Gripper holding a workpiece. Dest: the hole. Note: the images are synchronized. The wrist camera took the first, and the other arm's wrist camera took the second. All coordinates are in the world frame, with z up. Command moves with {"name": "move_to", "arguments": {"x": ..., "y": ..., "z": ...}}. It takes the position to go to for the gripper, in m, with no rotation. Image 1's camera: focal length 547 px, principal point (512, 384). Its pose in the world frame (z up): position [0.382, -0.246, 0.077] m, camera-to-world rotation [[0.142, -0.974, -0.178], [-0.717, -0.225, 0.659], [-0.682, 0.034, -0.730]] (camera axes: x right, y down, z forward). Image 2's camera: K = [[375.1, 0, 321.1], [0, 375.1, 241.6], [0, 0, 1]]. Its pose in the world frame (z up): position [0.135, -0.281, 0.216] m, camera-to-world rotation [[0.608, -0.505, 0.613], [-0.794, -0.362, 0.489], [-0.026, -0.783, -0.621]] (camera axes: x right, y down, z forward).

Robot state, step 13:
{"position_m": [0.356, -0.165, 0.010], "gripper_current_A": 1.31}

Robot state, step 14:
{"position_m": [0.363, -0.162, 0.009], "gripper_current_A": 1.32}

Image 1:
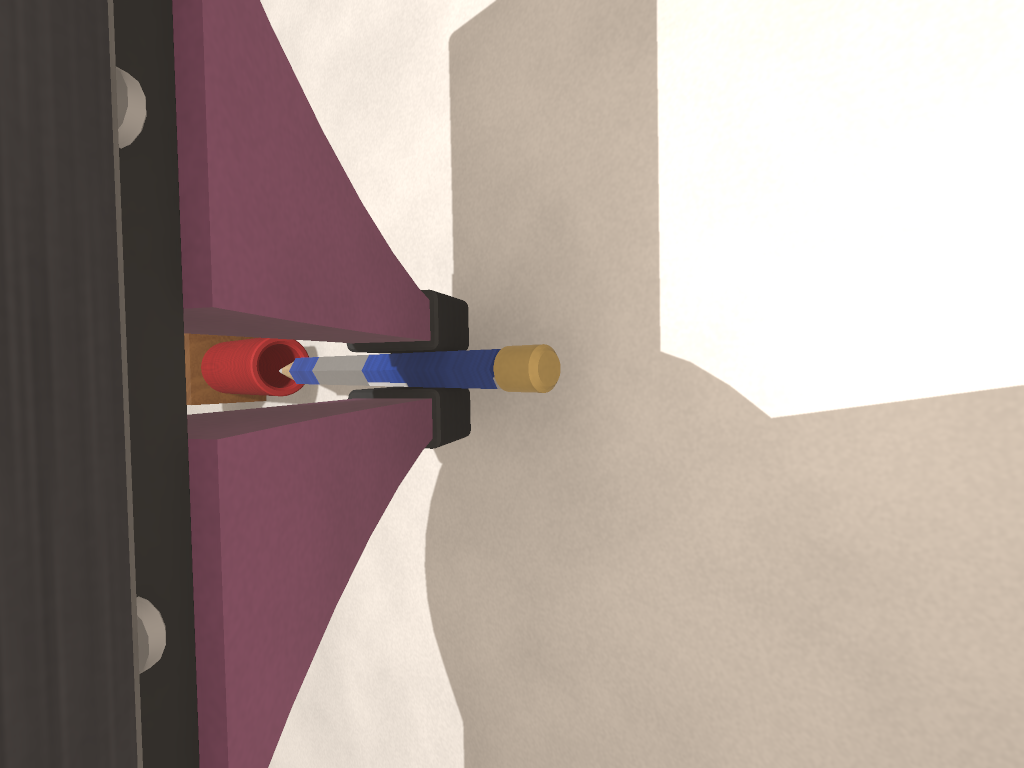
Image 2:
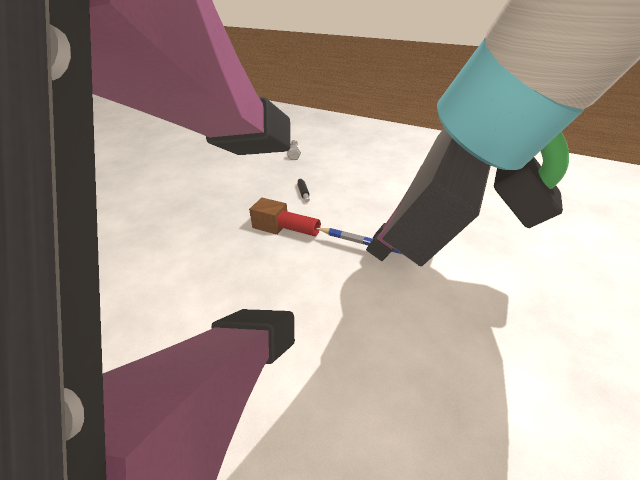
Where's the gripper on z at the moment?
0.009
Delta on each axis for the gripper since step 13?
[0.007, 0.003, -0.001]
